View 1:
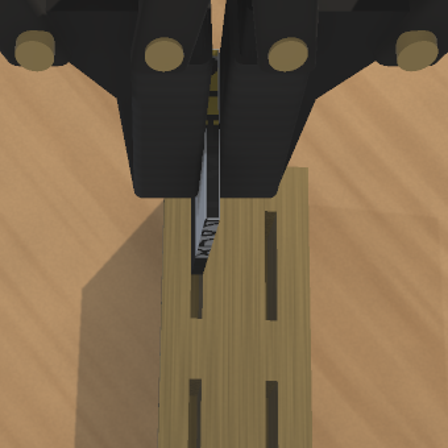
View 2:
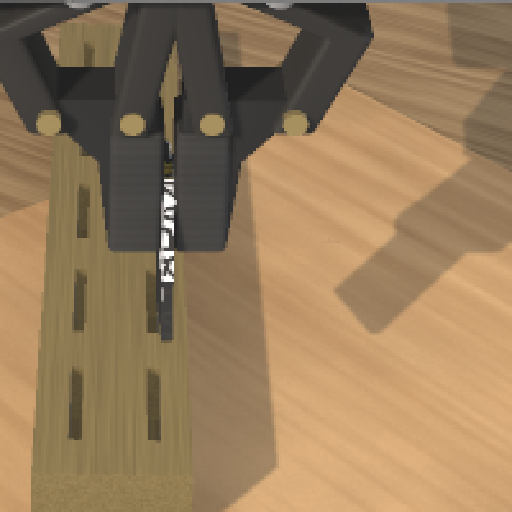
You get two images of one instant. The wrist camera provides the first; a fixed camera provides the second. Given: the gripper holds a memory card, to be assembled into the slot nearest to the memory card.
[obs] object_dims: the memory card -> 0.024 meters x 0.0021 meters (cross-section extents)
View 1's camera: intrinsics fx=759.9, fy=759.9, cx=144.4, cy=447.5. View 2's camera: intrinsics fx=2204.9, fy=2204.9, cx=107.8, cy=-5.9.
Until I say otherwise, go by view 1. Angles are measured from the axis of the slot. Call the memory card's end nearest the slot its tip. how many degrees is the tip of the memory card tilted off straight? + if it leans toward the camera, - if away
-11°
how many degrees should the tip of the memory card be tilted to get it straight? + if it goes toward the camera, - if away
+11°
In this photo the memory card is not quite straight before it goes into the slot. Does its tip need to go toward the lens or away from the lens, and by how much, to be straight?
Toward the lens, 11°
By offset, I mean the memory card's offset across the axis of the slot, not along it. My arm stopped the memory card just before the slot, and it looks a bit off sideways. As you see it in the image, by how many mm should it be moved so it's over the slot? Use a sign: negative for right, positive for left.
-1.5 mm
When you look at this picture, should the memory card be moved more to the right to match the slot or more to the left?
right
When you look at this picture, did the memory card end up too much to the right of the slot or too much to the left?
left
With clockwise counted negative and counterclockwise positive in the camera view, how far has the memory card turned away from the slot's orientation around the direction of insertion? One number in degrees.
+2°
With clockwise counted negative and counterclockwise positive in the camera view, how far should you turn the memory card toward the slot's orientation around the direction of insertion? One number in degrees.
-2°
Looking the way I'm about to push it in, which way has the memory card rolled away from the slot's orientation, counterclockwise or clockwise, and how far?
Counterclockwise, 2°.
